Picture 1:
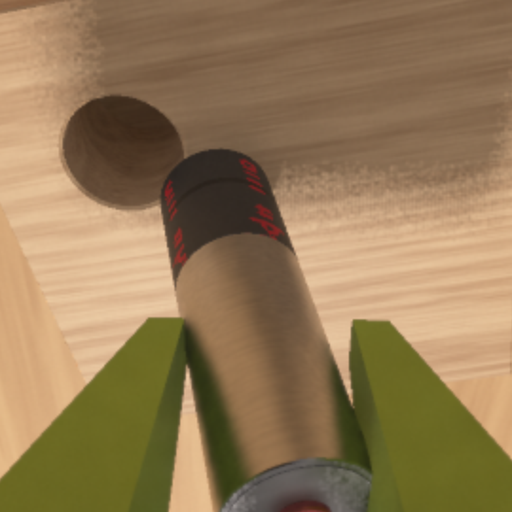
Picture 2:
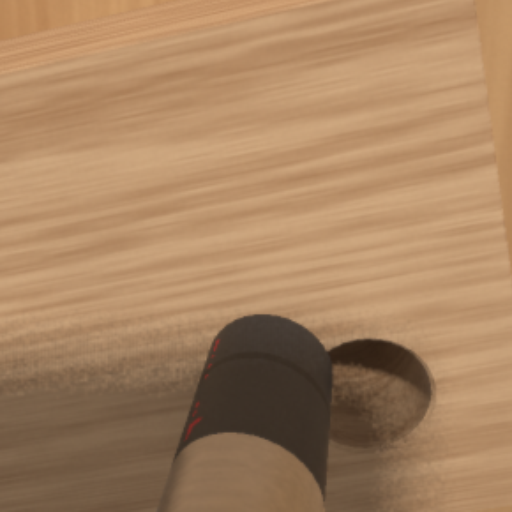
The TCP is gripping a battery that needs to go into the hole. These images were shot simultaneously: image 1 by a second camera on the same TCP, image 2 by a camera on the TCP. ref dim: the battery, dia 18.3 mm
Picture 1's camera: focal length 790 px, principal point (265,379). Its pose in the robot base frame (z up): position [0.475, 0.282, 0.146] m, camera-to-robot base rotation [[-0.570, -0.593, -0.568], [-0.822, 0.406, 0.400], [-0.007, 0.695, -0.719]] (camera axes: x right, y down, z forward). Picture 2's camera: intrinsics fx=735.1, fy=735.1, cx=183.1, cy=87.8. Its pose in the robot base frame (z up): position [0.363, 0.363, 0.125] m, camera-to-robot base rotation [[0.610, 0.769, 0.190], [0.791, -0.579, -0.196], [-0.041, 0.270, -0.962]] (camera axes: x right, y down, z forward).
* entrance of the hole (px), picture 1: (123,155)
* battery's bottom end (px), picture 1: (215,198)
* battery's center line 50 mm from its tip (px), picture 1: (274,416)
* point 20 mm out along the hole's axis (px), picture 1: (104,224)
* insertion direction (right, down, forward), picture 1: [0.01, -0.69, 0.72]
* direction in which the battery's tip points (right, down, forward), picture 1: [-0.18, -0.68, 0.71]
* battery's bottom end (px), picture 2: (269,367)
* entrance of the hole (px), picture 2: (367,397)
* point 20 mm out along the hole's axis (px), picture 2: (399,505)
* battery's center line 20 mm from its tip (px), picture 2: (249,470)
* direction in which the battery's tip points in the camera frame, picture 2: [0.23, -0.27, 0.93]
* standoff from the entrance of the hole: 0.002 m
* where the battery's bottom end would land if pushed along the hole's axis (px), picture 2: (269,360)
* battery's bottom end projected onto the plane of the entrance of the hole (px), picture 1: (216,193)
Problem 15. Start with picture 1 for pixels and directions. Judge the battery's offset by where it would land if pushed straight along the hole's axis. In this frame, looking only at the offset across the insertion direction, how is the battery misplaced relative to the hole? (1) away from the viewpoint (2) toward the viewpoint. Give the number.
1
